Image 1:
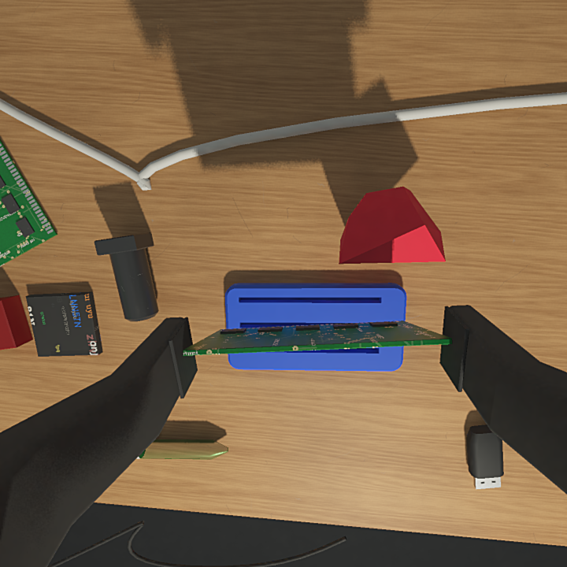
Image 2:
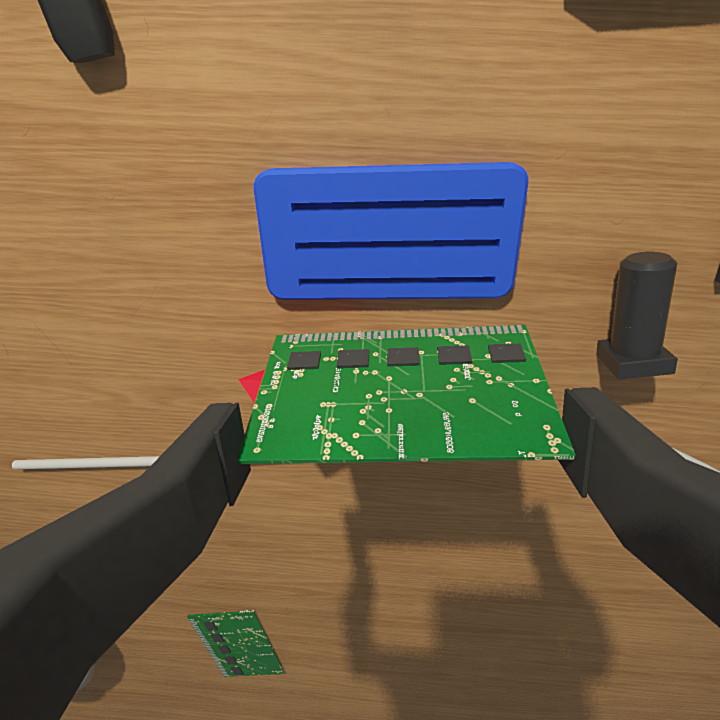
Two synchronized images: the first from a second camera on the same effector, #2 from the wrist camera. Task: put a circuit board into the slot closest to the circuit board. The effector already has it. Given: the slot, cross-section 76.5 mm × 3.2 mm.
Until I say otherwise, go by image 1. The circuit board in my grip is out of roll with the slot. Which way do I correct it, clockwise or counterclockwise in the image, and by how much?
Clockwise, by 3°.
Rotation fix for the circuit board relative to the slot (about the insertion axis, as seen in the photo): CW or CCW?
CW
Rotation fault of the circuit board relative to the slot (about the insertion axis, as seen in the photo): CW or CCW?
CCW
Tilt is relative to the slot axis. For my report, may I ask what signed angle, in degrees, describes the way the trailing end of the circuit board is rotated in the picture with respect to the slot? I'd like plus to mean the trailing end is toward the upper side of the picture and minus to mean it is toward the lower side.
+12°
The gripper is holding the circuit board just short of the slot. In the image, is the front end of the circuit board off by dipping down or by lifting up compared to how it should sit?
down
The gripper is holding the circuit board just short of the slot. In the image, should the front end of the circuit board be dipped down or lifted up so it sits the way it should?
up
